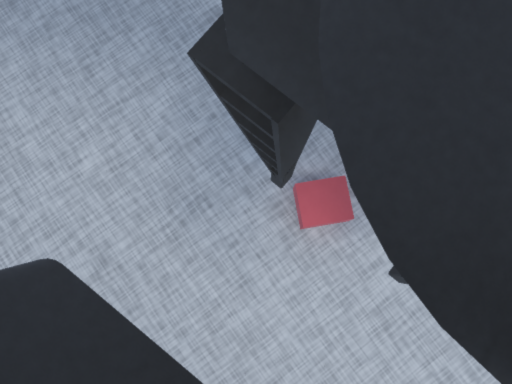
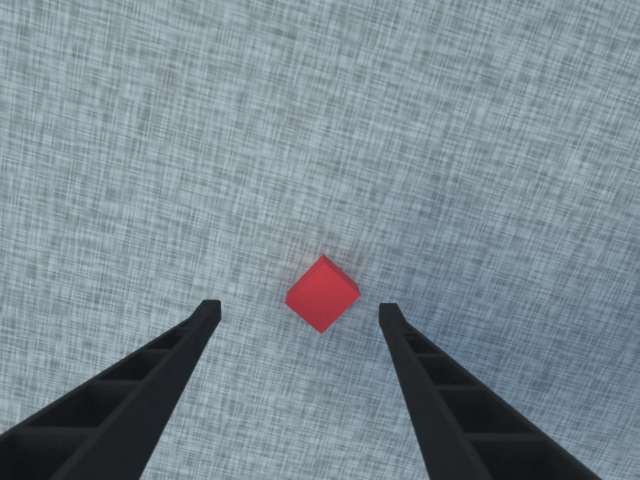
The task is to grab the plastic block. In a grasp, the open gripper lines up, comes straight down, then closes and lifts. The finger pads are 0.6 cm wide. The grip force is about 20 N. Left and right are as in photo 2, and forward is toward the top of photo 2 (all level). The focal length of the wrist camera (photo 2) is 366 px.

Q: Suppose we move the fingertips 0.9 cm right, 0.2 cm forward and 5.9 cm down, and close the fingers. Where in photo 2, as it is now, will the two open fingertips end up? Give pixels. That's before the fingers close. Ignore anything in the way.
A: (263, 266) and (377, 268)

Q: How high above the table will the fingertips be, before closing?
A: 1.7 cm

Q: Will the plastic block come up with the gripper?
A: No
